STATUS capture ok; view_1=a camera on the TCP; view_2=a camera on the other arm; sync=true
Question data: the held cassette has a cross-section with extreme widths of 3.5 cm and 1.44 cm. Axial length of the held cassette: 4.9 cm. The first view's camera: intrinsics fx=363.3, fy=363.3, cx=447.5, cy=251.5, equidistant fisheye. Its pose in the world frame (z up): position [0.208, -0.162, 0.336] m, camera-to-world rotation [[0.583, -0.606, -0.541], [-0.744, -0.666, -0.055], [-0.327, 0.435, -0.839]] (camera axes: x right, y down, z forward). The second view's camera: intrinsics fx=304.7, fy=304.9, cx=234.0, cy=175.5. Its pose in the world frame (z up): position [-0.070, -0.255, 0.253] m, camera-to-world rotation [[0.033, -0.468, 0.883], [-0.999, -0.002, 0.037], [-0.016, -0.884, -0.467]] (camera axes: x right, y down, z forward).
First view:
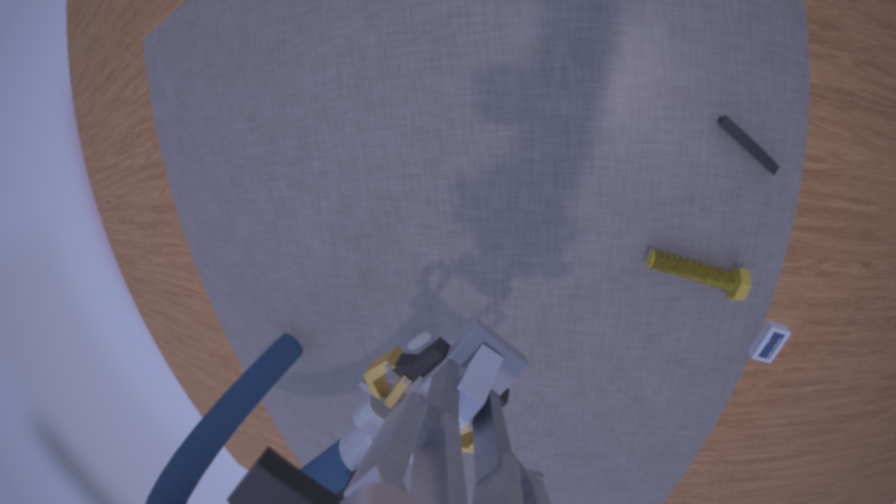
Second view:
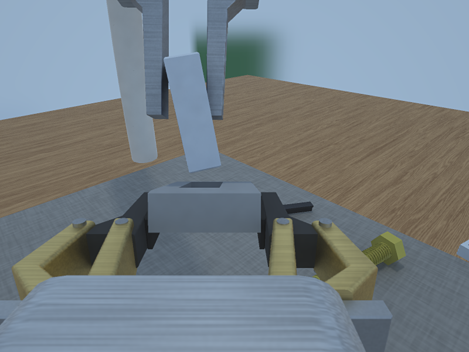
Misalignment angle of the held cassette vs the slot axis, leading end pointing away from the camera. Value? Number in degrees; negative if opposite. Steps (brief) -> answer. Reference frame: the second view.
If it were straight, the held cassette would be seen about 90° from end-on
It's seen about 78° from end-on
Its rear end leans 90 - 78 = 12° nearer to the camera, so its leading end points further from the camera
=> 12
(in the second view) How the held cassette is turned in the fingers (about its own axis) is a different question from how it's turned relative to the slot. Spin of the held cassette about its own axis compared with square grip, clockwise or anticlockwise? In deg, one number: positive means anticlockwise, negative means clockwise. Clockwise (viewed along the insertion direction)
11
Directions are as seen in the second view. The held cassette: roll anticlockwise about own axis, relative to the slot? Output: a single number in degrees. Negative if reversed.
10
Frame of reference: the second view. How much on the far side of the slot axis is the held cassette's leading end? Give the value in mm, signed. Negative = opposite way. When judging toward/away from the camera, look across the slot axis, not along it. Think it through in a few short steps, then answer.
The second view: leading end at (202, 162), slot at (203, 184)
The first view: leading end at (478, 371), slot at (474, 370)
Let g be the gap along the axis, d the offset away from the second view's camera, and s the offset to the right in the second view
s ≈ -0.8 mm
In the second view it looks 10.6 mm out along the axis: 1.0 g + 0.07 d = 10.6
In the first view it looks 0.8 mm out along the axis: 0.44 g - 0.71 d + 0.55 s = 0.8
Solving: g = 10.3 mm, d = 4.6 mm
=> 4.6
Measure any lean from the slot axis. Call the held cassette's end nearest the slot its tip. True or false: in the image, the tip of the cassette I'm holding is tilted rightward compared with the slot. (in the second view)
True
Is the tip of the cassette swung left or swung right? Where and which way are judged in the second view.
It's swung right.
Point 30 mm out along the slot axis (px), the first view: (475, 394)
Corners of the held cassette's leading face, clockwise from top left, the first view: (483, 345), (502, 357), (473, 395), (455, 384)
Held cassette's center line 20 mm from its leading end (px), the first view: (468, 389)
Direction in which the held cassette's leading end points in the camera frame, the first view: [0.32, -0.18, 0.93]
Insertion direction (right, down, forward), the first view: [0.05, -0.13, 0.99]
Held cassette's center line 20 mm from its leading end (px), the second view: (193, 122)
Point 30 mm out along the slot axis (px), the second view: (203, 121)
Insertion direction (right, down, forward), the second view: [0.00, 1.00, 0.04]
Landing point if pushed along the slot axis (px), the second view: (202, 183)
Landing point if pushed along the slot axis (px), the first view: (477, 364)
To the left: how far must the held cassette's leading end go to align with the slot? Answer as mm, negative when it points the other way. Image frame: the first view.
2.3
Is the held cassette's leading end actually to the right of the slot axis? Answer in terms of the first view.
Yes
